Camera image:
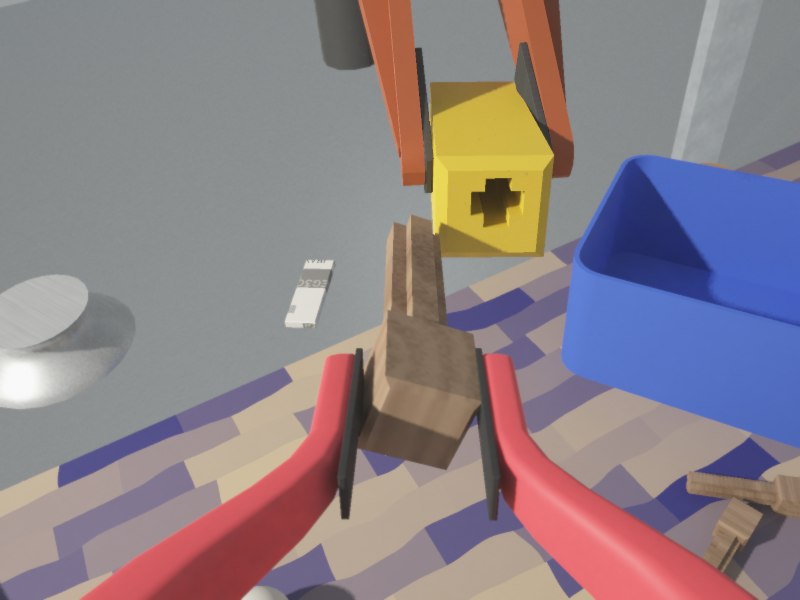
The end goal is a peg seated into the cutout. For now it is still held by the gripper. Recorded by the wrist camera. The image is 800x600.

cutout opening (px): (497, 203)
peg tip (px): (413, 238)
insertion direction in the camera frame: [0.02, -0.51, 0.86]
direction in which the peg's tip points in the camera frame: [0.01, -0.54, 0.84]
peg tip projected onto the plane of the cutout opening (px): (413, 235)
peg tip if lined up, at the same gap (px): (498, 206)
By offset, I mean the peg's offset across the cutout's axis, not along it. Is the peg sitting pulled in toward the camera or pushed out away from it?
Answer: Pushed out away from the camera, 4.4 mm.
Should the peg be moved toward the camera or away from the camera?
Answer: toward the camera
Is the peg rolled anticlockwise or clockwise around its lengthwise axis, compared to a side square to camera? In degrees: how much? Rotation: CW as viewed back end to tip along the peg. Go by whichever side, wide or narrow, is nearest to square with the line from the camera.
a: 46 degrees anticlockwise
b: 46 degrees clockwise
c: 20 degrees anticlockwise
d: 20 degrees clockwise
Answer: d
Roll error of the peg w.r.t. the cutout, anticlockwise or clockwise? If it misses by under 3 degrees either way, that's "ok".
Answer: clockwise
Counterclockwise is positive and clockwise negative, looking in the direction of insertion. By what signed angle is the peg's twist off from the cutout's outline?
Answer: -20°
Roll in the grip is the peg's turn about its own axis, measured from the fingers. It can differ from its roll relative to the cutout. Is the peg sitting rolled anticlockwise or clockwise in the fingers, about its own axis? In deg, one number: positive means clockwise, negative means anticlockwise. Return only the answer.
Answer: +20
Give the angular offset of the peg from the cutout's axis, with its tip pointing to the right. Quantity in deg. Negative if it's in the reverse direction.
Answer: 0
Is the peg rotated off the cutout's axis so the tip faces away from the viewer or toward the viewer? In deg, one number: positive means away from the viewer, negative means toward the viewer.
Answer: -3
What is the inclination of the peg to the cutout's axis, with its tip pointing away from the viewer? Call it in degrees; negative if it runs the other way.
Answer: -3
